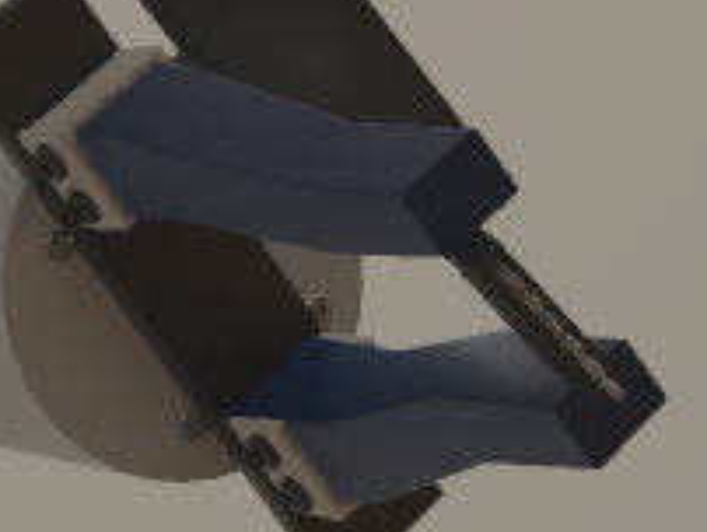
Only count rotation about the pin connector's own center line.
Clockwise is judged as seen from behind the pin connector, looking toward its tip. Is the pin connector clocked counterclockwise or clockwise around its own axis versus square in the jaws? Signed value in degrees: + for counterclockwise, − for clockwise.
-7
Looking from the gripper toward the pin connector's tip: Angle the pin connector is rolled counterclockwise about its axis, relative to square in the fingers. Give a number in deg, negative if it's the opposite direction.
-7
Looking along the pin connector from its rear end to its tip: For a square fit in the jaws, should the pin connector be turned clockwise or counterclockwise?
Counterclockwise
